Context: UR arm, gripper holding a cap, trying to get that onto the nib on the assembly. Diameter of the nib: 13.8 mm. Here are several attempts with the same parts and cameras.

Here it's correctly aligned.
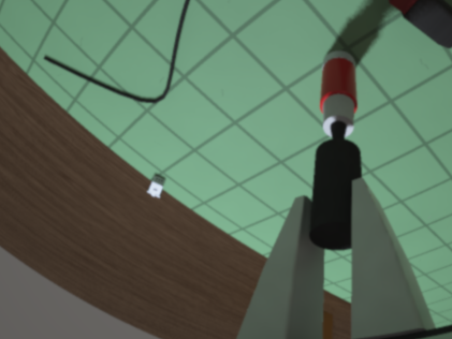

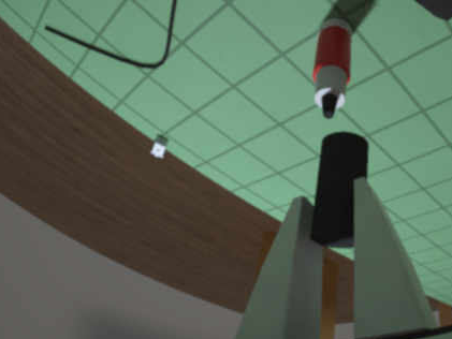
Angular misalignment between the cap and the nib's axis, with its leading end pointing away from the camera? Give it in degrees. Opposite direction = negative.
-8.1
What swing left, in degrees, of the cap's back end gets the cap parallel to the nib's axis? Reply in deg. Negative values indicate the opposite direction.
-1.7
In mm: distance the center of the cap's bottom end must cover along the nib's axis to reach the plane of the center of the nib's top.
15 mm

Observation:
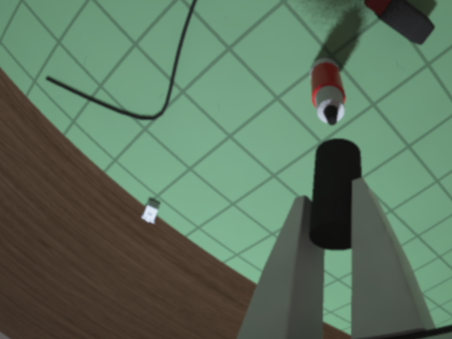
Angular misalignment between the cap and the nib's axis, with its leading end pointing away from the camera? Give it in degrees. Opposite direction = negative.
-9.6
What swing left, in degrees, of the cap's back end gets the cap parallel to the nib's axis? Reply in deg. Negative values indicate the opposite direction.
-6.7
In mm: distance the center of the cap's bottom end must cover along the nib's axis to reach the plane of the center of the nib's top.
25 mm

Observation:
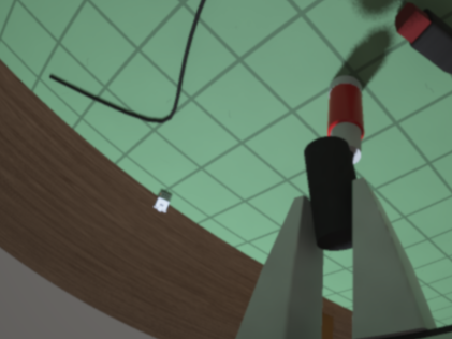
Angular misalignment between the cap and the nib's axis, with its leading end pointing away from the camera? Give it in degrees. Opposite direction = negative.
-8.0
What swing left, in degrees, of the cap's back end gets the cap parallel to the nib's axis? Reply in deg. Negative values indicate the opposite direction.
10.2
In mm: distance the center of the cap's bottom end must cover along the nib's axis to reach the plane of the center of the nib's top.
2 mm

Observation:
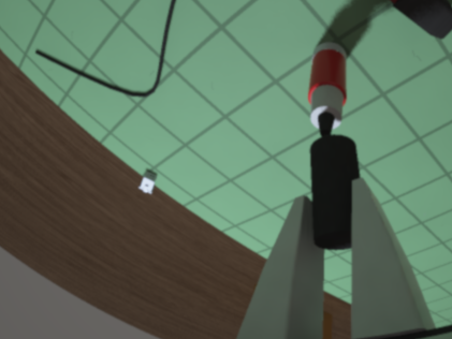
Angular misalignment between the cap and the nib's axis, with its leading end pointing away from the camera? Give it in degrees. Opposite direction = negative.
-9.8
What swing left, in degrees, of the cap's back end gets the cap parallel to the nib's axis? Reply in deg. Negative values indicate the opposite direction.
5.4
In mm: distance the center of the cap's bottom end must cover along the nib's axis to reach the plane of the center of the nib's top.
6 mm

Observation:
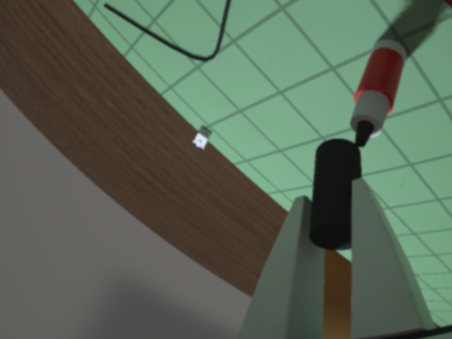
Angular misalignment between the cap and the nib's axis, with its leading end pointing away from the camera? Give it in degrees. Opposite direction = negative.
10.0
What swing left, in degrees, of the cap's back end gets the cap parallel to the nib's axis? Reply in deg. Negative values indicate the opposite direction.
14.4
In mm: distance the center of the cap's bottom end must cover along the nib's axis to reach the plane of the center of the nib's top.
3 mm

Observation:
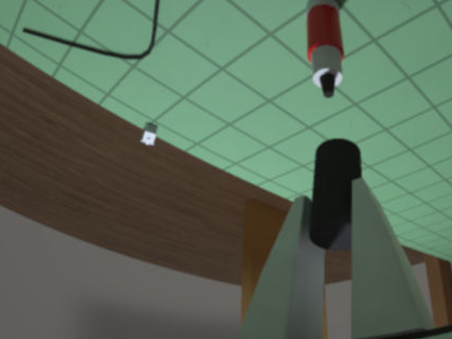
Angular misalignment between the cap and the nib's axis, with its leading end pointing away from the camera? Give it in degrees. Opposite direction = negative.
14.5
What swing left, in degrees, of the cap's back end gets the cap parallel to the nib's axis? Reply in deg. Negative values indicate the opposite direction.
-3.9
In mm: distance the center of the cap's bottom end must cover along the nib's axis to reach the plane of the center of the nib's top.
26 mm

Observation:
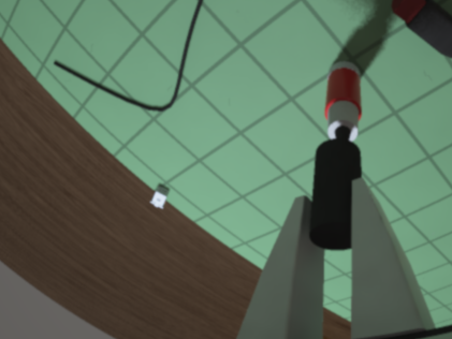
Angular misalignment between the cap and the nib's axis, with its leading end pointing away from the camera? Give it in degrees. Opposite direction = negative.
-4.2
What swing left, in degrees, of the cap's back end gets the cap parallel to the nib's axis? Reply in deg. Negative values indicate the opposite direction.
1.1
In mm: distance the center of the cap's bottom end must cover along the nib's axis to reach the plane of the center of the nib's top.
7 mm
